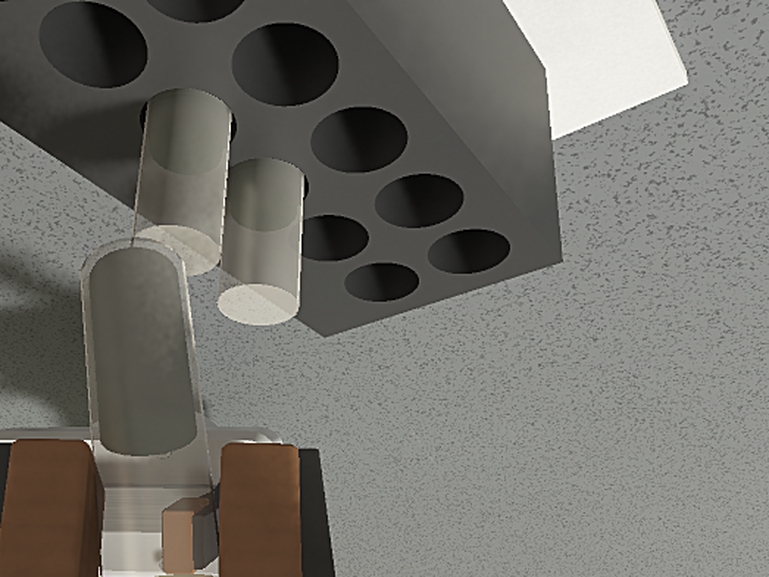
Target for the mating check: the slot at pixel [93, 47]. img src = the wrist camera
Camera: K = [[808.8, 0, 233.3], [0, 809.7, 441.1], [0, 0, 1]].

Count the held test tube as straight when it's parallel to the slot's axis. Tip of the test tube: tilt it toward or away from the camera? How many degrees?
Toward, 5°
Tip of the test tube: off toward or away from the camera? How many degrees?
Away, 5°
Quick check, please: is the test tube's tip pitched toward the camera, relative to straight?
No
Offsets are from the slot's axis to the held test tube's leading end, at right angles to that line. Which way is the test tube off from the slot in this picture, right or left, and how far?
Right, 8.9 mm
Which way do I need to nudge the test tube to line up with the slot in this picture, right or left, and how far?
Left, 8.9 mm
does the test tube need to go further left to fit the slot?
yes
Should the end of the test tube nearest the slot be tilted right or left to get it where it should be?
right
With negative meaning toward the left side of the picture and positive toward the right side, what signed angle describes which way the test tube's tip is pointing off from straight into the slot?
-10°
